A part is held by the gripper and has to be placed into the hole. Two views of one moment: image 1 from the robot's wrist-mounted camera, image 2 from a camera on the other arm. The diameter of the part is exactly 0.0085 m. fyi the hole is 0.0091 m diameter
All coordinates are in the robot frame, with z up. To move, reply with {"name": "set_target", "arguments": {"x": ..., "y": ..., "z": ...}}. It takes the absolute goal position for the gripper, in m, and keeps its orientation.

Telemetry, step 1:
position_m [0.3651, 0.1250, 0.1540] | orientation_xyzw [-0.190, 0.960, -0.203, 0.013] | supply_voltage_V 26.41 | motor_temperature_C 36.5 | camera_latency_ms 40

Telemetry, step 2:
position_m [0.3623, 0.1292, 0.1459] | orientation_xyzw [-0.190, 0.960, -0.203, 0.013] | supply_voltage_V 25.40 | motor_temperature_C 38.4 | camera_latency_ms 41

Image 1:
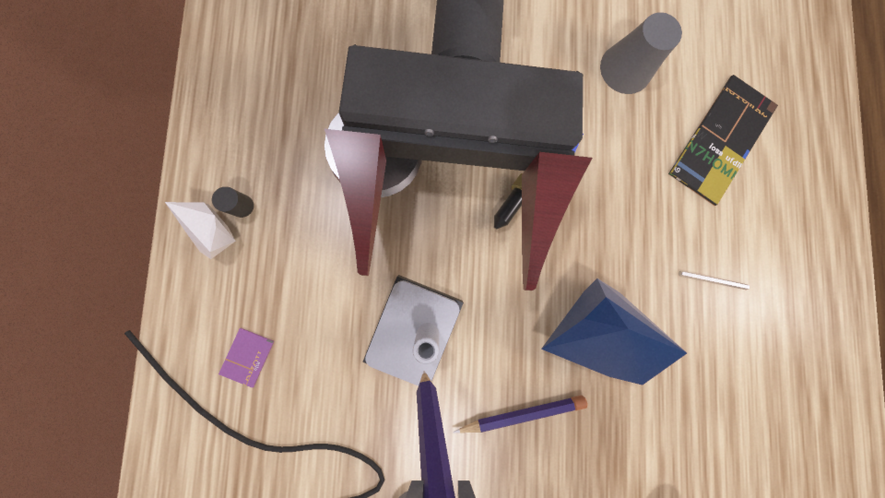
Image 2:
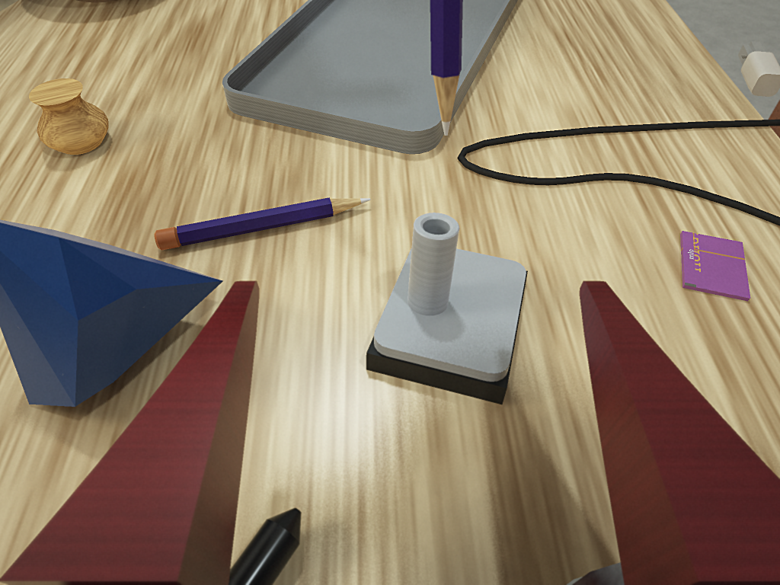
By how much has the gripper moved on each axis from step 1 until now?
[-0.0028, 0.0042, -0.0081]
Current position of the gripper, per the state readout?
[0.3623, 0.1292, 0.1459]
